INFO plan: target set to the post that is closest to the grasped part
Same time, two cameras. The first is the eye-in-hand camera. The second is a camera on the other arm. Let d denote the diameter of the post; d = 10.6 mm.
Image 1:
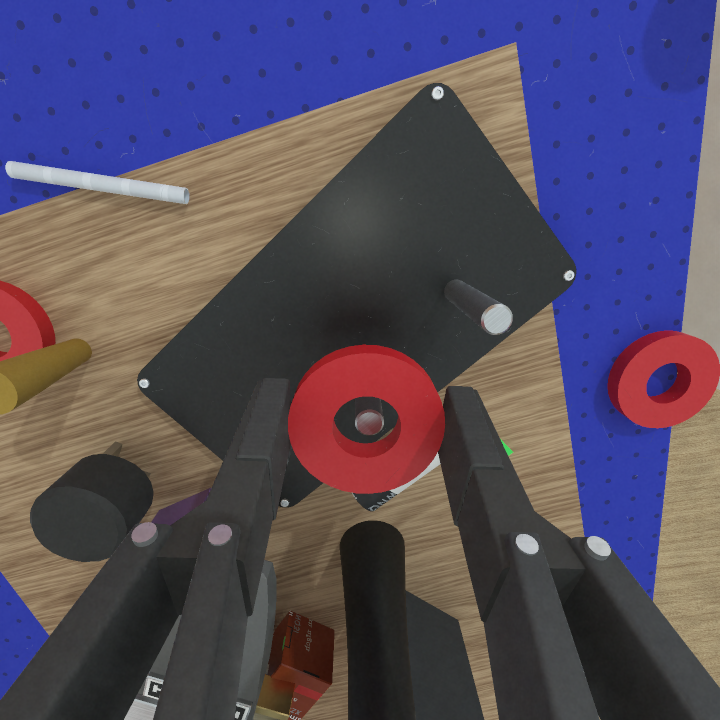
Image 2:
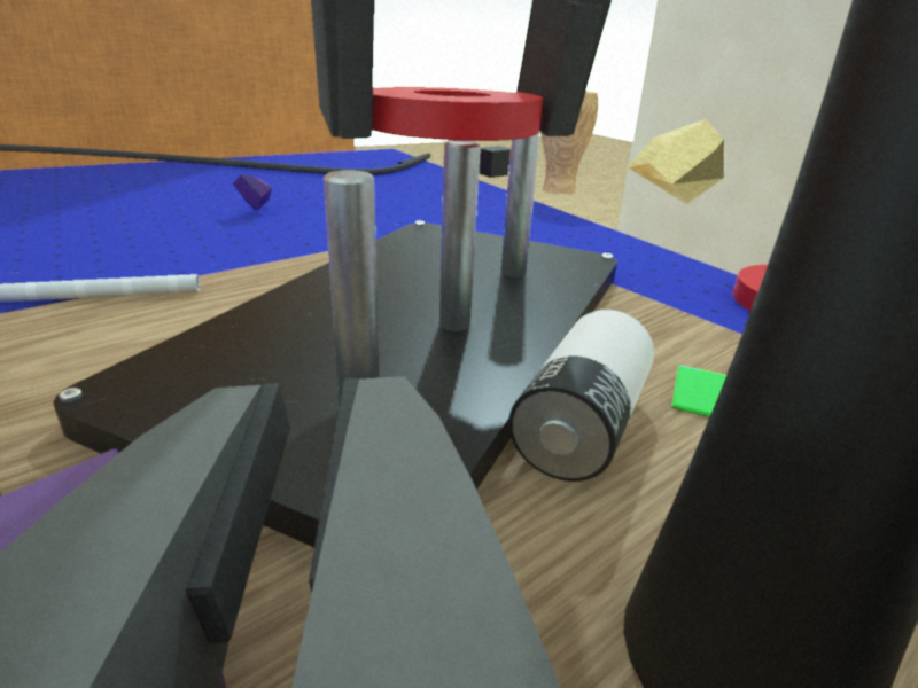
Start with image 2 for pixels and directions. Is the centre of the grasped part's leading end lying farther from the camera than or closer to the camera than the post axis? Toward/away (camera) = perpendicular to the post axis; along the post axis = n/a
Farther
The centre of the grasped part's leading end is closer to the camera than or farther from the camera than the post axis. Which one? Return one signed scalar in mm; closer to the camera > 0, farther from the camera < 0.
-4.2
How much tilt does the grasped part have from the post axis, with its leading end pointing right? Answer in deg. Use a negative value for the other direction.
0
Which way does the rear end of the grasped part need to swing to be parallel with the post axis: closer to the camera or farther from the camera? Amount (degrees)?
0°
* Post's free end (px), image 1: [369, 423]
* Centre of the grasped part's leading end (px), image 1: [365, 414]
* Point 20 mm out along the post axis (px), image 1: [371, 454]
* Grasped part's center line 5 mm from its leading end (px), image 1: [366, 421]
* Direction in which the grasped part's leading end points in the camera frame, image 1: [-0.02, -0.33, 0.95]
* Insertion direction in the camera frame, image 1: [-0.02, -0.33, 0.95]
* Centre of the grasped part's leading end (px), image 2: [451, 127]
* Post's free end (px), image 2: [462, 142]
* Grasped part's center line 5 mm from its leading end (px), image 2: [452, 109]
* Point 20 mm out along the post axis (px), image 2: [465, 65]
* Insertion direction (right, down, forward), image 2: [-0.04, 0.88, 0.47]
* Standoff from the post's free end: 3.3 mm
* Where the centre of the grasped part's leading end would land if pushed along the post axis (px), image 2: [451, 139]
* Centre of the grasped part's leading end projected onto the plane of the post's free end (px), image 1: [365, 410]
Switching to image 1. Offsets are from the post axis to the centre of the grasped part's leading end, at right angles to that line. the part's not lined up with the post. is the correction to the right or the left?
to the right
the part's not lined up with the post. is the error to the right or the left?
to the left
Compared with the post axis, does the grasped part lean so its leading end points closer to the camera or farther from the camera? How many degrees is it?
0°
